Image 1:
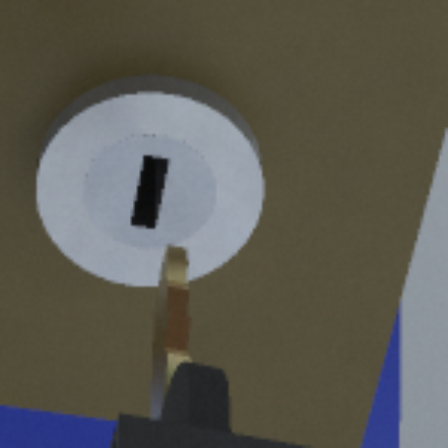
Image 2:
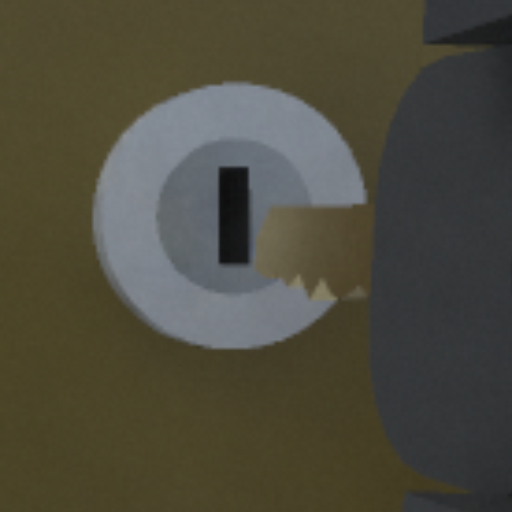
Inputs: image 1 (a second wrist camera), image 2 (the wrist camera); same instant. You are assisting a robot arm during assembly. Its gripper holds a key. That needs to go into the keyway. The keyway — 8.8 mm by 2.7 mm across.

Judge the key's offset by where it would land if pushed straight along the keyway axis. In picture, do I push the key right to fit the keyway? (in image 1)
No
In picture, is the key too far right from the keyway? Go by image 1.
Yes
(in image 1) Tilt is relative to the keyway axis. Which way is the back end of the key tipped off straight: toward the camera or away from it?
The back end is tipped toward the camera.
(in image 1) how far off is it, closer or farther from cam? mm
closer, 3.2 mm
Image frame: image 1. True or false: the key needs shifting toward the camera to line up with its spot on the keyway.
False
